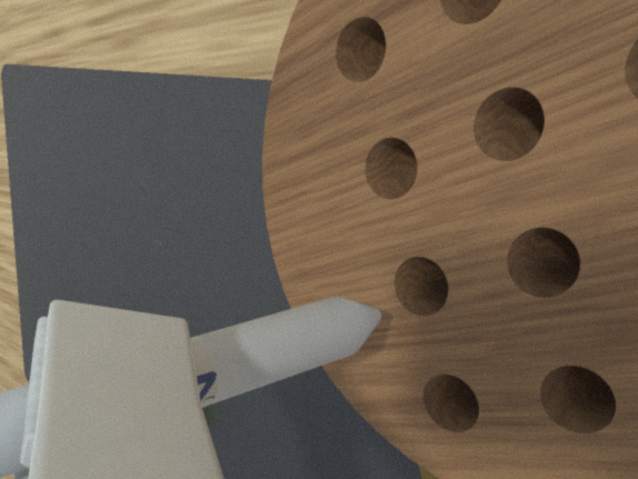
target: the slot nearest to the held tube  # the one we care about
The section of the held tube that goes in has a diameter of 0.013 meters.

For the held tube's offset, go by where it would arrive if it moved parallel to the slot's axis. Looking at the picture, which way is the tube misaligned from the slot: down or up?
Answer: Down

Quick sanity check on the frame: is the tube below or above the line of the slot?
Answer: Below

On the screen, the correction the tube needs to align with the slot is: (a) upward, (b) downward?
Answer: (a) upward

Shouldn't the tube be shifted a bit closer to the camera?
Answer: Yes

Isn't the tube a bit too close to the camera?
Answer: No

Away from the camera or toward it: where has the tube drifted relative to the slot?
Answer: Away from it
